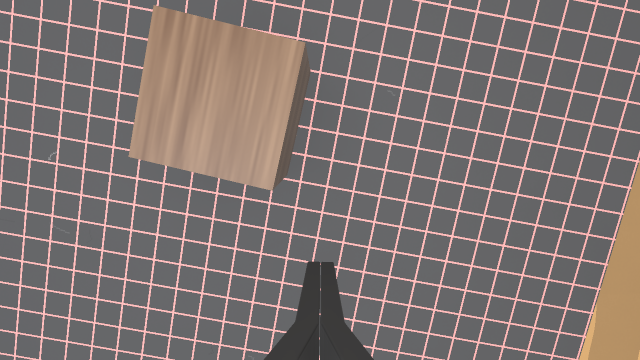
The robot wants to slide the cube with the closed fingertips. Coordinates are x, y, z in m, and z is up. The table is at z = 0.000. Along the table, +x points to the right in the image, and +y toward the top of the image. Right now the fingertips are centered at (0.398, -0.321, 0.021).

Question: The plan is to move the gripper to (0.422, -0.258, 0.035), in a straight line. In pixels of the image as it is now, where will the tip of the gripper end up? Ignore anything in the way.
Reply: (406, 93)

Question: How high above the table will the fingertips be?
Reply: 0.035 m

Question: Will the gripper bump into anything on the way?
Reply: No.

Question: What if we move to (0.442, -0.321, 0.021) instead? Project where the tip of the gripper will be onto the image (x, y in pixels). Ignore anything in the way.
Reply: (450, 285)

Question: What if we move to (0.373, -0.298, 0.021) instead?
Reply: (244, 220)

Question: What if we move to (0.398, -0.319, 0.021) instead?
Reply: (320, 278)

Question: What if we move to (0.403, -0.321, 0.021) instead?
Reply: (335, 284)

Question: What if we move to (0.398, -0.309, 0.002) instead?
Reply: (320, 236)

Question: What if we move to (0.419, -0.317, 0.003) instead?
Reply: (374, 258)
